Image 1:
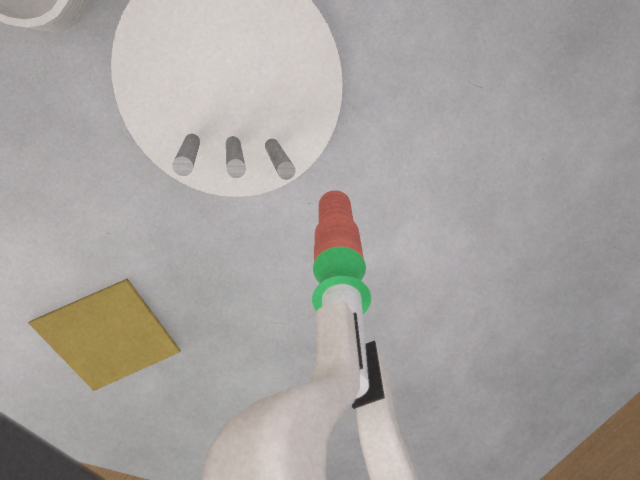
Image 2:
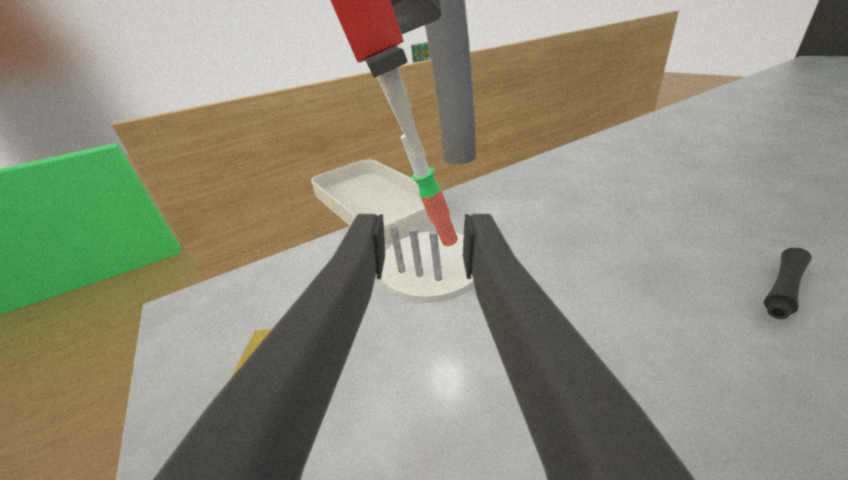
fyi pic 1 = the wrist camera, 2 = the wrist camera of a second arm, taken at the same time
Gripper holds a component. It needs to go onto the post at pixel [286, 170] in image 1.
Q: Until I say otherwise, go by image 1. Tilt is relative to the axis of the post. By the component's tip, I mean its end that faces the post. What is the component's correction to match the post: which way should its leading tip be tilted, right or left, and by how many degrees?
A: Left, 13 degrees

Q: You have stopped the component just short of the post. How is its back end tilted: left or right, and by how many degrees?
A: Left, 13°

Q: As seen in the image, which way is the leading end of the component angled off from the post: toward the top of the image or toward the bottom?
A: top

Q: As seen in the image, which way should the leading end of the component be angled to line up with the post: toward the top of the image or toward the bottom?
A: bottom

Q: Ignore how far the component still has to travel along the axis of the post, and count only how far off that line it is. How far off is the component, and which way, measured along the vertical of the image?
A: 15 mm toward the bottom

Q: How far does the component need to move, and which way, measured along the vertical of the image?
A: 15 mm toward the top

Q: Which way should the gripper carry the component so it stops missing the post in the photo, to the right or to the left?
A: It should carry it to the left.

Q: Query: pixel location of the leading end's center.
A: [334, 204]

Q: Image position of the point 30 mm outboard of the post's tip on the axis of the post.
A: [299, 194]

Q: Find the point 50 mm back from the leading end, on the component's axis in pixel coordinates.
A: [339, 277]

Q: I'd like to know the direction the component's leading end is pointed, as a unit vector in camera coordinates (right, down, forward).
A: [0.00, -0.51, 0.86]

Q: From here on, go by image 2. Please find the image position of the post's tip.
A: [433, 232]

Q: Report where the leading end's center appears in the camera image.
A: [450, 241]

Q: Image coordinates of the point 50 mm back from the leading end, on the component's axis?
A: [427, 186]

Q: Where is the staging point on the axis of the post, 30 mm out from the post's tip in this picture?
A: [429, 199]

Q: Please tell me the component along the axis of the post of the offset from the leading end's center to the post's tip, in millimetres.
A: 3 mm

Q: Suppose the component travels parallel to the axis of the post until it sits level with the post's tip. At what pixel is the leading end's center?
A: [450, 244]

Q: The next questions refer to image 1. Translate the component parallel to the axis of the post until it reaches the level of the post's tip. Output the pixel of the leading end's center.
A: [332, 202]
